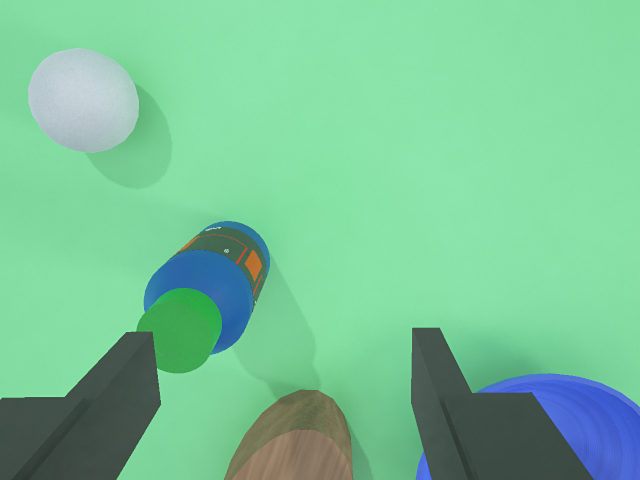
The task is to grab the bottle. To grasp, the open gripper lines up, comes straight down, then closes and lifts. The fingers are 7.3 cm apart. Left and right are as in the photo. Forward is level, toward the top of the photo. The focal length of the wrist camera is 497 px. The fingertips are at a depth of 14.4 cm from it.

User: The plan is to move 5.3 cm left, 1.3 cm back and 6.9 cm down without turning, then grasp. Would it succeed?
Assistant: Yes

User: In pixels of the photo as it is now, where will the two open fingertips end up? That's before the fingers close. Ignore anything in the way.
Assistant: [93, 313] and [260, 311]

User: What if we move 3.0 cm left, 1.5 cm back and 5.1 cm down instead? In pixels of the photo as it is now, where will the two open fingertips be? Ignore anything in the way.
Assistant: [132, 336] and [314, 333]

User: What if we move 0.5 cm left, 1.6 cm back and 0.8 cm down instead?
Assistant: [156, 398] and [387, 396]

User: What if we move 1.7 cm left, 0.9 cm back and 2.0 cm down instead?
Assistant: [130, 359] and [347, 357]

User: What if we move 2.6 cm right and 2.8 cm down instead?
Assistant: [262, 326] and [475, 323]
